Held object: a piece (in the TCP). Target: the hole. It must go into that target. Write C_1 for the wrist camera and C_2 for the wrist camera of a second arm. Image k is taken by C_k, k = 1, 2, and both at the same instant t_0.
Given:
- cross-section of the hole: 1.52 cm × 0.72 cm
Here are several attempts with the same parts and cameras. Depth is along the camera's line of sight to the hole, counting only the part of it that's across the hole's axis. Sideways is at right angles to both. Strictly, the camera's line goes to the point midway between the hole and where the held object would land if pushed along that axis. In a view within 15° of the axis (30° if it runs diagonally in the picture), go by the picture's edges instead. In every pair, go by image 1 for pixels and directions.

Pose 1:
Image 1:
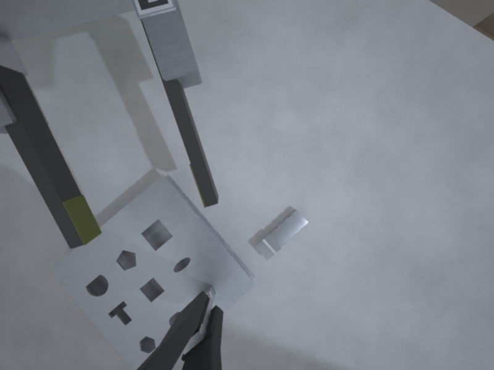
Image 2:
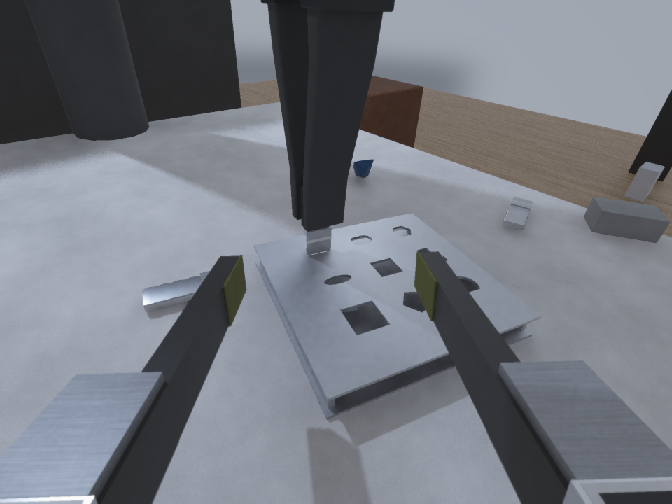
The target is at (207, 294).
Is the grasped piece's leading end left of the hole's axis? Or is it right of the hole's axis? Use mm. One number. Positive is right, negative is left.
0

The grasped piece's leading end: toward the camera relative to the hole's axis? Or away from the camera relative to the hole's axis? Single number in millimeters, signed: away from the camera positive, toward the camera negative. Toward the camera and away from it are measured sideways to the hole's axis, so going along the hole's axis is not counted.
0

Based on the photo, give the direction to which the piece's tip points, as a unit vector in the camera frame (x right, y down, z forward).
[0.00, 0.00, 1.00]

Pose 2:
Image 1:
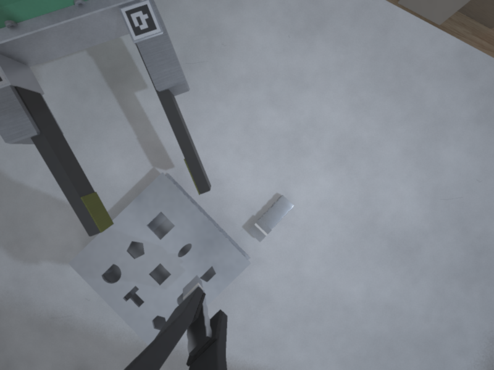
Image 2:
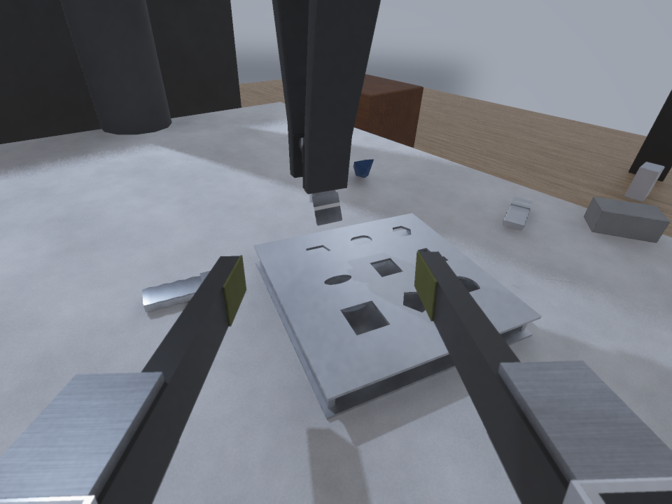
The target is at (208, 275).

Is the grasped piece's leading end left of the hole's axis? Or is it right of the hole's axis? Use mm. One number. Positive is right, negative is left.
-9

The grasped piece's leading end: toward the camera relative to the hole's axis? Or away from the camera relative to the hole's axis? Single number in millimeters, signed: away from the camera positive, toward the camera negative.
-1

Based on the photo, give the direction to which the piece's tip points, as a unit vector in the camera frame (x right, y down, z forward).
[-0.32, -0.30, 0.90]

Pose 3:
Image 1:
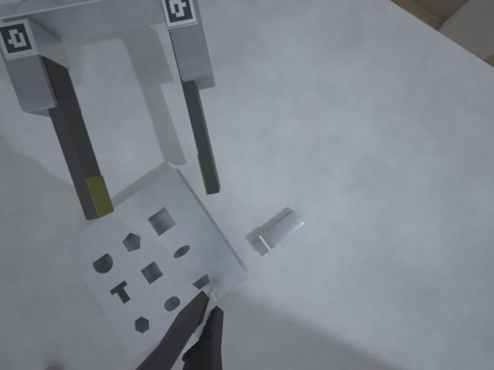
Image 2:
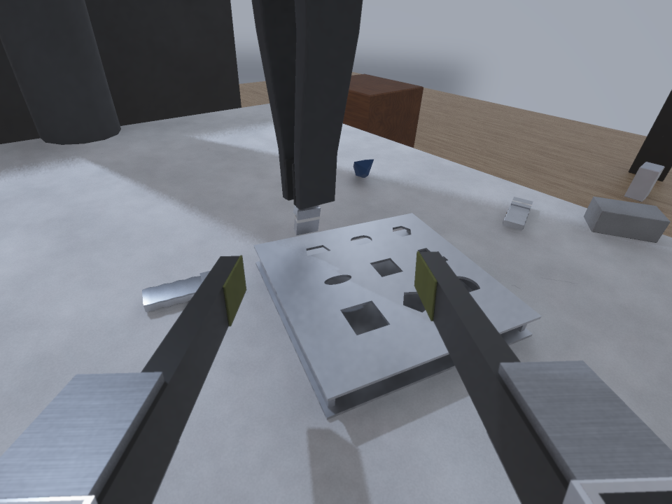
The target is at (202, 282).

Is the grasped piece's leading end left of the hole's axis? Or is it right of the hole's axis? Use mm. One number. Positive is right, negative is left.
11

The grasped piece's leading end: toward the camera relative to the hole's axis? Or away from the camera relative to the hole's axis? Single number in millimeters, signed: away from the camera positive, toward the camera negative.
1

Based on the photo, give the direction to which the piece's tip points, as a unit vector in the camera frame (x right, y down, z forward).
[0.12, -0.01, 0.99]

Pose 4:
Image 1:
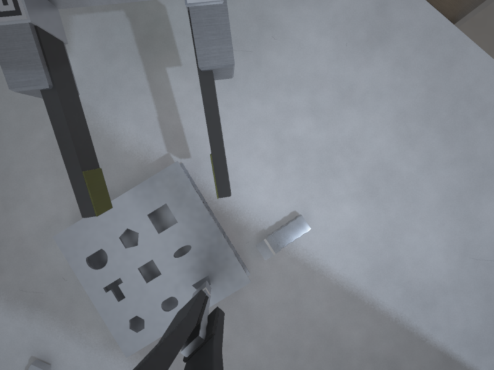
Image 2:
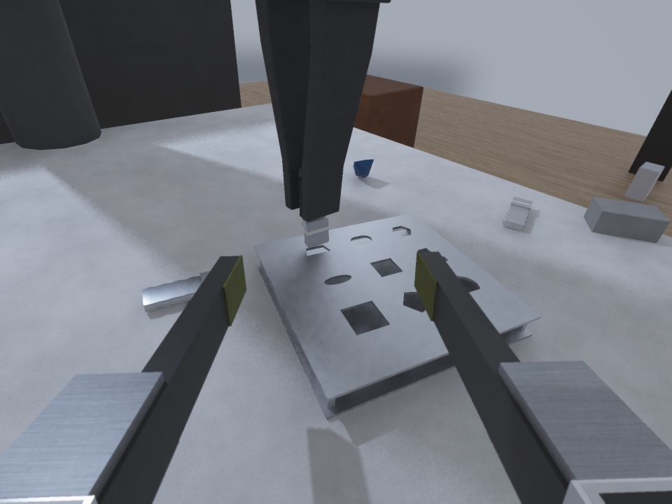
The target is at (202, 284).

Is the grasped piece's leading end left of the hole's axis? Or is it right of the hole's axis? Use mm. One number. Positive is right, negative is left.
2

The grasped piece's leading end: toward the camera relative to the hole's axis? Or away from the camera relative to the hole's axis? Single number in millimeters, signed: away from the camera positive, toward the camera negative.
2

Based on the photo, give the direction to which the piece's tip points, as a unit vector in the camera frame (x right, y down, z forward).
[-0.08, -0.14, 0.99]

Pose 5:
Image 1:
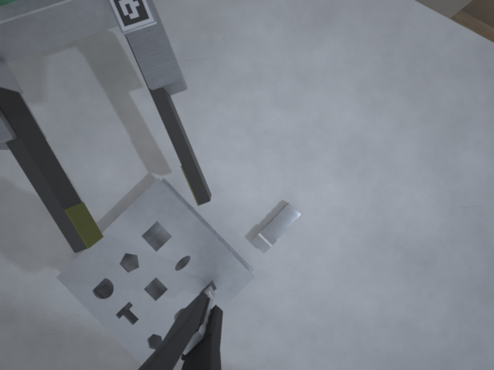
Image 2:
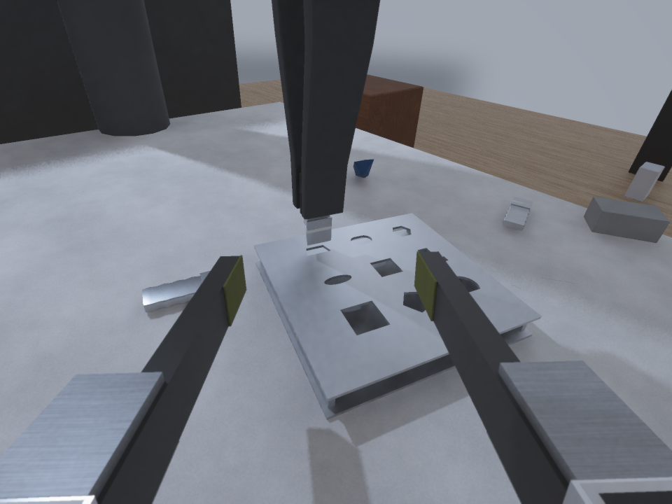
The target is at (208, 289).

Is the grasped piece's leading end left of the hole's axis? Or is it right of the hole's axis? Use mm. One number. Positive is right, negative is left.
0

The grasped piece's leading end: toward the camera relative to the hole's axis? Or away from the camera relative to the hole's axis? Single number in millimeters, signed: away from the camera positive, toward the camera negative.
0

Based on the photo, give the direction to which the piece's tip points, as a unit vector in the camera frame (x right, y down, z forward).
[0.00, 0.00, 1.00]

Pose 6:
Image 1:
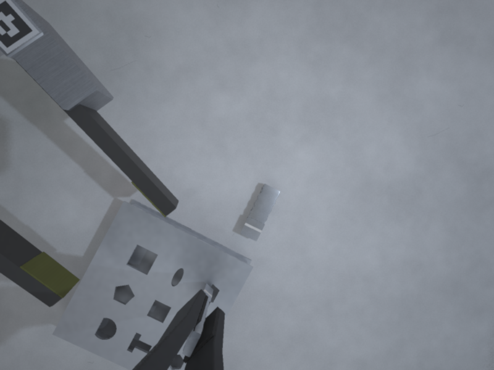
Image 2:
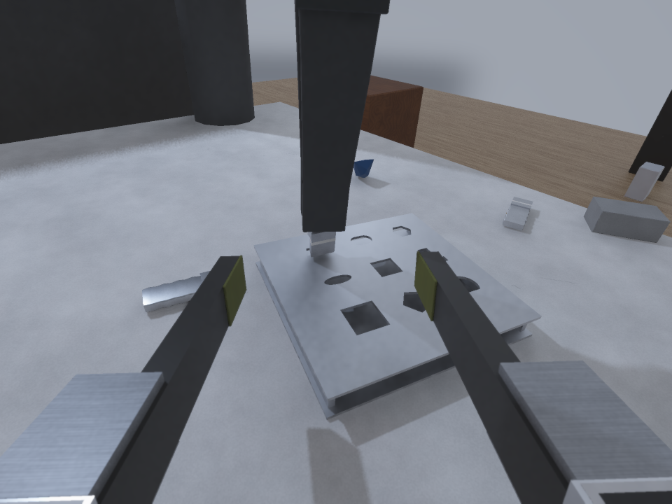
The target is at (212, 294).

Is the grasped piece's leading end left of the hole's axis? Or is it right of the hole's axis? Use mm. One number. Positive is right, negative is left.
-5

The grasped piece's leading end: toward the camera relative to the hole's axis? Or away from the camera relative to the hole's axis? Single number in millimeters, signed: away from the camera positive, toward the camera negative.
-1

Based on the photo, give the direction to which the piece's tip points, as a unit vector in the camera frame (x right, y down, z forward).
[-0.01, -0.04, 1.00]
